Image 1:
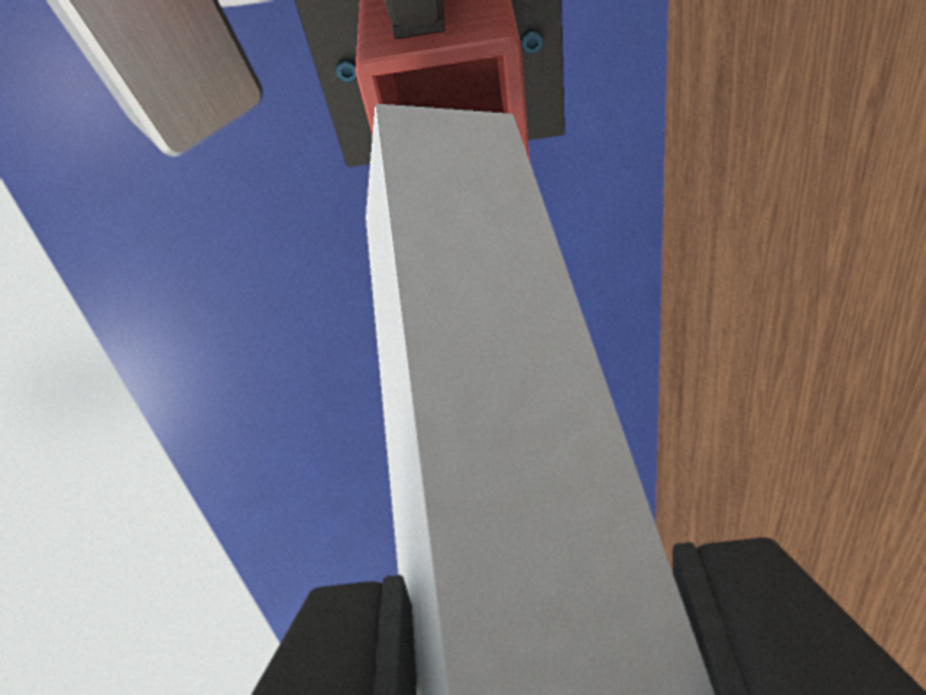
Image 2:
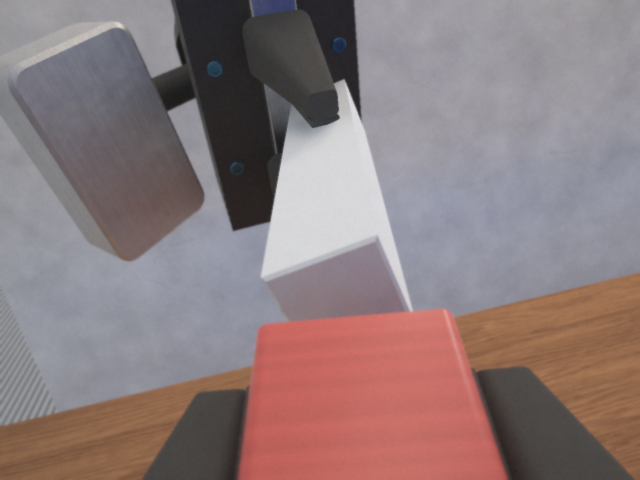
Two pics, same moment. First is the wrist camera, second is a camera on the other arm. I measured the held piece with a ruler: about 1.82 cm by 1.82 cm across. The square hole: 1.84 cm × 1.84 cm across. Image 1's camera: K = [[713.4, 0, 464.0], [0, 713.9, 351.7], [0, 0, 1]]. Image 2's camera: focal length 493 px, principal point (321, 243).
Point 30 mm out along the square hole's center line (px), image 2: (346, 247)
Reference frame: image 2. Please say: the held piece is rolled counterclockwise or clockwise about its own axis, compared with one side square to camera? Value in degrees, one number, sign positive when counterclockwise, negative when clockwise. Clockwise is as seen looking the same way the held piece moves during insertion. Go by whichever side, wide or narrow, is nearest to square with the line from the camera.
-19
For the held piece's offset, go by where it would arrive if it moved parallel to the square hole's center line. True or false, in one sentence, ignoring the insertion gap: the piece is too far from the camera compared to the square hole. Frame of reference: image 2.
False, it is not too far from the camera.
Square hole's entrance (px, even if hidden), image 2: (359, 379)
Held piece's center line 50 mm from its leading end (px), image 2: (332, 176)
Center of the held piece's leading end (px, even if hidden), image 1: (435, 165)
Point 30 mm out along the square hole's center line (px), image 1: (459, 260)
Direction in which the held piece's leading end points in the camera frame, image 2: [0.01, 0.50, -0.86]
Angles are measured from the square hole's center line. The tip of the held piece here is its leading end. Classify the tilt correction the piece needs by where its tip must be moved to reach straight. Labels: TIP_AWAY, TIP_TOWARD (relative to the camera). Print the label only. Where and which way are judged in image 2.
TIP_AWAY
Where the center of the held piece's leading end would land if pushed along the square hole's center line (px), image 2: (345, 369)
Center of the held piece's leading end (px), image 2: (341, 305)
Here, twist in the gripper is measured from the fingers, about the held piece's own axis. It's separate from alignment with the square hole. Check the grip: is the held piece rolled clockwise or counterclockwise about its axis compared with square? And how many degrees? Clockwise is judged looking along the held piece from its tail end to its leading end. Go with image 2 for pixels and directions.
Clockwise, 17 deg
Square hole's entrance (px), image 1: (448, 123)
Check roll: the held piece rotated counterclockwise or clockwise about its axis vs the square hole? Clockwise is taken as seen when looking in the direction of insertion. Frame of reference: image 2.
Clockwise
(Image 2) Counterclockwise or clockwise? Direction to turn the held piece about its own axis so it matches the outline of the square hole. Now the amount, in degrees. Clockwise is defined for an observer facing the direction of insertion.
Counterclockwise, 17 deg
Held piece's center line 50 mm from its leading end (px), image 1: (498, 477)
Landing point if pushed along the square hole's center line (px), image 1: (432, 116)
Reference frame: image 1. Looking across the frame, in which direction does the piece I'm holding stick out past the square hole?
To the left.
